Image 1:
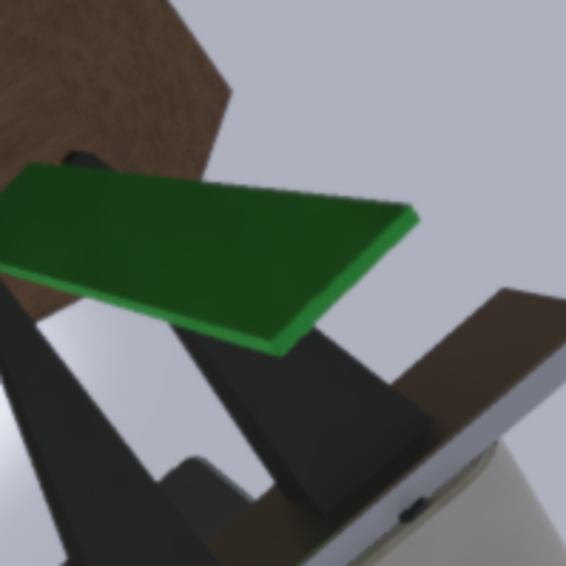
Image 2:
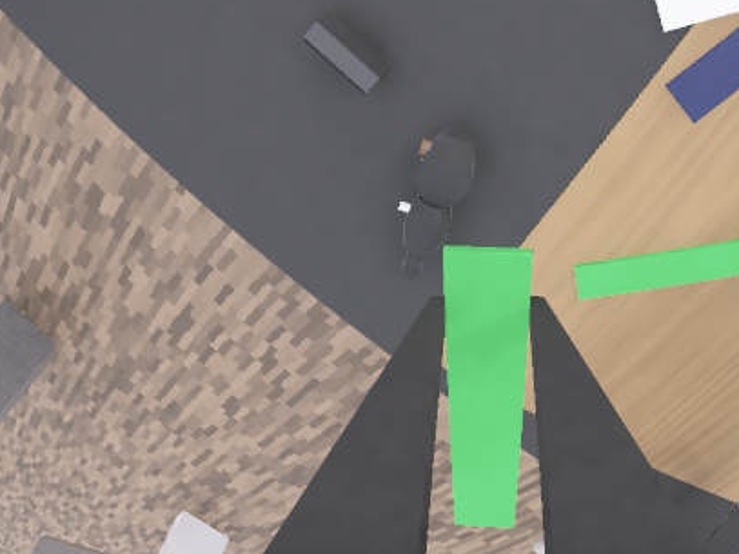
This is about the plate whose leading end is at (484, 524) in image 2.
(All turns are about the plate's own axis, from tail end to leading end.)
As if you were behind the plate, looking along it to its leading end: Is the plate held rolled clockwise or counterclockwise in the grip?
clockwise
